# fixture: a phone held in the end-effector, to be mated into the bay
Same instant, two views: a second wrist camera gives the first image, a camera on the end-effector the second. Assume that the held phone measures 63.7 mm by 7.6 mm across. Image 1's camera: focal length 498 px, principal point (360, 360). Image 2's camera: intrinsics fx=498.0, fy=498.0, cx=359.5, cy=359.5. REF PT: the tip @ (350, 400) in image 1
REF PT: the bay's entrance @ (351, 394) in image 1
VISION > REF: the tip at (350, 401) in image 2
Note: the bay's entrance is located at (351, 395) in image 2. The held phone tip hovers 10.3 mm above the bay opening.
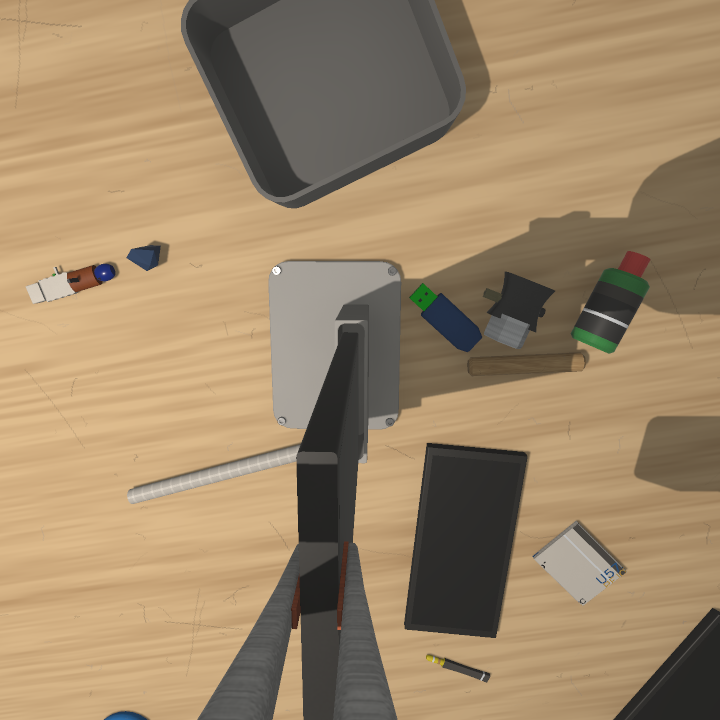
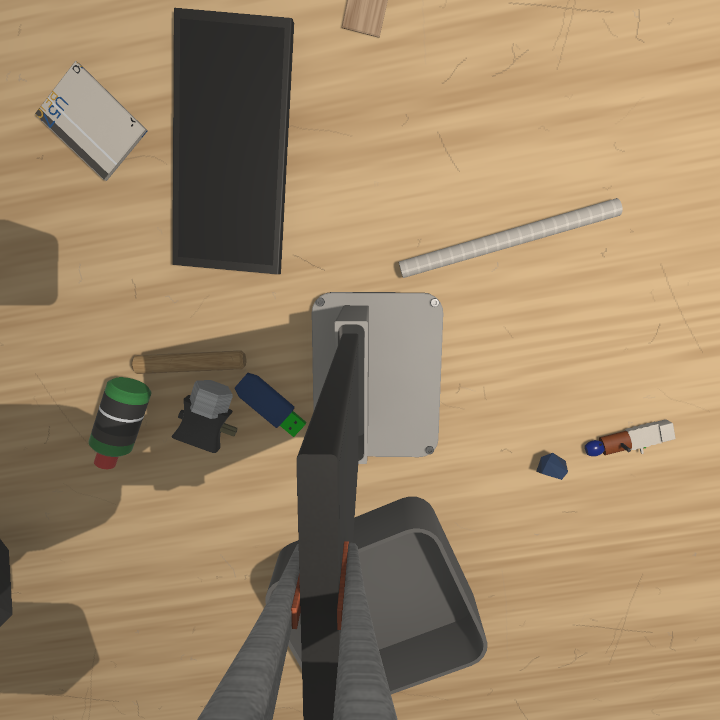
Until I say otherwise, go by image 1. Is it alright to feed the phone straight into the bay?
Yes. It's lined up and straight, so push it straight in.
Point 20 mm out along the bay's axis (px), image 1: (349, 406)
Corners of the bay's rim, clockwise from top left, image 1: (337, 323), (364, 323), (363, 460), (338, 460)
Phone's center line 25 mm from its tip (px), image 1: (347, 418)
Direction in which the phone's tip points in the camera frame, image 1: [0.03, -0.22, 0.98]
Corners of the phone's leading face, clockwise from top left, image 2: (341, 333), (358, 333), (358, 465), (342, 465)
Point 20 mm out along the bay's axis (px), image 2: (349, 407)
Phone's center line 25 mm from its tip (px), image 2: (347, 419)
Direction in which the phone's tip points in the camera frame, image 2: [0.03, -0.22, 0.98]
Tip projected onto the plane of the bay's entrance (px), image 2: (351, 395)
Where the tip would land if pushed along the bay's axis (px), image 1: (351, 394)
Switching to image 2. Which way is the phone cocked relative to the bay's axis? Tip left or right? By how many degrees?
0°
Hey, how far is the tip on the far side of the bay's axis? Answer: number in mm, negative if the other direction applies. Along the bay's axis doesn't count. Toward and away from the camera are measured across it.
0
